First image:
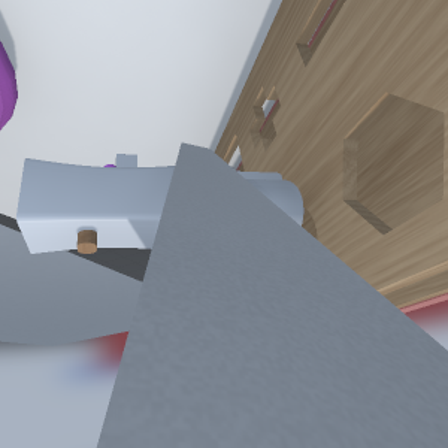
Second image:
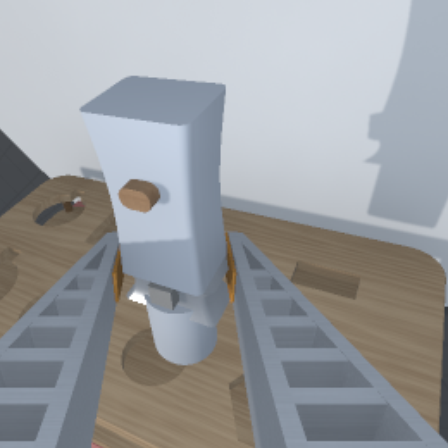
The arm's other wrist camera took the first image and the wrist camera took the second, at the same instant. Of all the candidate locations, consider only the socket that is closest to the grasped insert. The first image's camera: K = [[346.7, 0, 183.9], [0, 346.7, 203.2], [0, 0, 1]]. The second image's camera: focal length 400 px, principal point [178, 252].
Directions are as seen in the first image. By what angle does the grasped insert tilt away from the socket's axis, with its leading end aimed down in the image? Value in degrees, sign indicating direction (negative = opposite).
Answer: 0
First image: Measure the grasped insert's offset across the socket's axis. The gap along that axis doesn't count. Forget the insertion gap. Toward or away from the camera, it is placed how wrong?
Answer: Too much toward the camera
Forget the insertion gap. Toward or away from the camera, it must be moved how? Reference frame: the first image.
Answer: Away from the camera
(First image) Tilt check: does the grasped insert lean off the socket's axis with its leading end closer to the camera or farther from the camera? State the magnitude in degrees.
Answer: 0°
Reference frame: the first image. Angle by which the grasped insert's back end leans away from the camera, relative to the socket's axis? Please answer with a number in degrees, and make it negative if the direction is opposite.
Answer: 0
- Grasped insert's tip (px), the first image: [287, 211]
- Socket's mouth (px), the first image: [297, 238]
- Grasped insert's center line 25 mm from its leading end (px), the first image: [211, 210]
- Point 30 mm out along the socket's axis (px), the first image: [212, 239]
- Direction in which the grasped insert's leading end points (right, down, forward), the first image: [0.97, 0.01, 0.23]
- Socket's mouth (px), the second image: [155, 354]
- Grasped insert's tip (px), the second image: [185, 338]
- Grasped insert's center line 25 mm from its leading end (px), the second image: [178, 284]
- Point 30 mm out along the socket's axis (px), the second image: [139, 293]
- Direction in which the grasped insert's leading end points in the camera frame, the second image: [0.09, 0.73, 0.68]
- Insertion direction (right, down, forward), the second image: [0.10, 0.73, 0.67]
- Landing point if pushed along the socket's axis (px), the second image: [187, 351]
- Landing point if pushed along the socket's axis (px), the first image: [307, 211]
